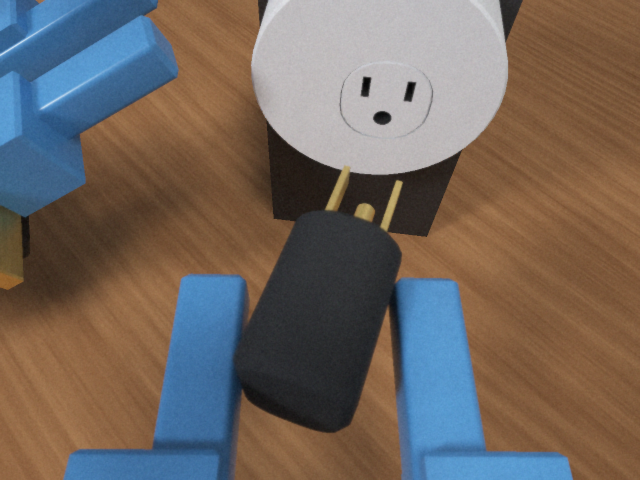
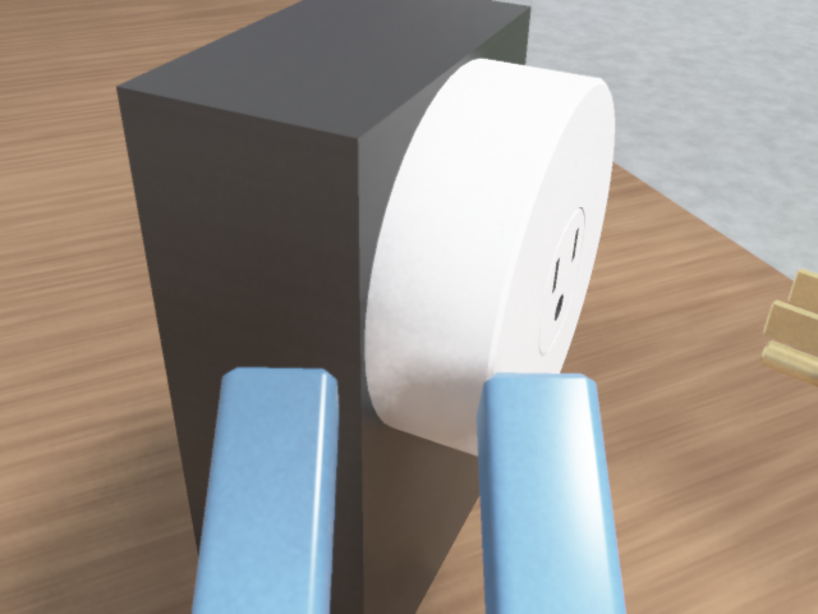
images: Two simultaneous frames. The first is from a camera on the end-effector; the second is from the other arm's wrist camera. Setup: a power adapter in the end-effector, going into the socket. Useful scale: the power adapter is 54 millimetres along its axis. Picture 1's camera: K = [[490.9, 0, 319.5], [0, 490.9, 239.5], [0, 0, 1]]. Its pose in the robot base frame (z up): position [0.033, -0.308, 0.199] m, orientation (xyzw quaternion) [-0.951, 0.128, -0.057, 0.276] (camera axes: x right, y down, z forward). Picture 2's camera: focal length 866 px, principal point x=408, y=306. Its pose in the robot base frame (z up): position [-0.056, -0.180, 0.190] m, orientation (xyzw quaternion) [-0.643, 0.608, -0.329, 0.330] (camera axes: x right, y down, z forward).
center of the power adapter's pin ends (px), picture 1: x=369, y=194
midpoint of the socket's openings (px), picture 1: x=385, y=103
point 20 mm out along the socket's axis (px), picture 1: x=381, y=152
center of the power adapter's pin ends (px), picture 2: x=773, y=324
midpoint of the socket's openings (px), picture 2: x=562, y=282
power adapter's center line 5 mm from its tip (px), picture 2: x=802, y=335
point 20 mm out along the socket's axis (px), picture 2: x=666, y=309
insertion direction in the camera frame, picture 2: [-0.90, -0.26, 0.34]
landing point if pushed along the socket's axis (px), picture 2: x=560, y=271
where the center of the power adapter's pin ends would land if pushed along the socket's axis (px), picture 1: x=377, y=91
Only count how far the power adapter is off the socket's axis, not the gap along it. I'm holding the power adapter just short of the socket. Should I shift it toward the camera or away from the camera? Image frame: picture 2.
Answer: I should shift it away from the camera.
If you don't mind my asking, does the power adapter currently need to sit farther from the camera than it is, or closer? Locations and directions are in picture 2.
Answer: farther
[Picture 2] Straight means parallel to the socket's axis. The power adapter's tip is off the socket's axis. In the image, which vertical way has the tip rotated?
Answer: Up
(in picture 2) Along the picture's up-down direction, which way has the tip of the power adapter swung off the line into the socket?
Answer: Upward
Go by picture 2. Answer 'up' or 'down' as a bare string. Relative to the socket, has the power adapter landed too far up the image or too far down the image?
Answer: up
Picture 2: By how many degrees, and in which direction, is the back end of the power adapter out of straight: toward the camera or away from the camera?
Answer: 10.9°, toward the camera
